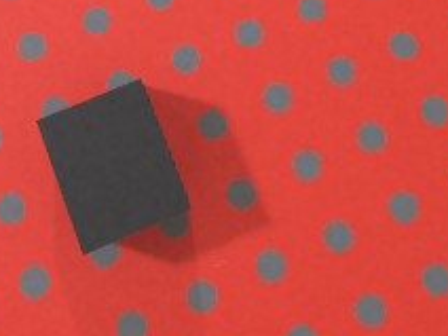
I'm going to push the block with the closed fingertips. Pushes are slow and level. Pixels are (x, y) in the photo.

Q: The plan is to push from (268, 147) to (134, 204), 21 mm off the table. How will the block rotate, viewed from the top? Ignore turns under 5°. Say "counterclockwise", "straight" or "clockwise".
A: clockwise
